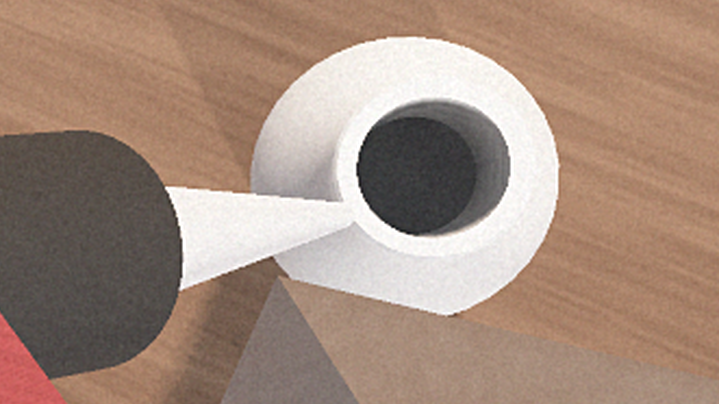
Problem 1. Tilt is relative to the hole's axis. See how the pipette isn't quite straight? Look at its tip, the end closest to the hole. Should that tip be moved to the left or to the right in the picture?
Left

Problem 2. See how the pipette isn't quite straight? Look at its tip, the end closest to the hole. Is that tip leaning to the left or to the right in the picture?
Right

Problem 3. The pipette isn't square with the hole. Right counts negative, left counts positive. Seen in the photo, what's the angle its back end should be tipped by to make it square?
-32°

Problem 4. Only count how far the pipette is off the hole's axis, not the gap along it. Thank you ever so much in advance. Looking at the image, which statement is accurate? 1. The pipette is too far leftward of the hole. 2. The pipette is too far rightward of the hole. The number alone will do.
1

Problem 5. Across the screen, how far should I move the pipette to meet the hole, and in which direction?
7.8 mm to the right

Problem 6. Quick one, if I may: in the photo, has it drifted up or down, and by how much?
Down, 4.5 mm

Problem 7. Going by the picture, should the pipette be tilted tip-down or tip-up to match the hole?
tip-down
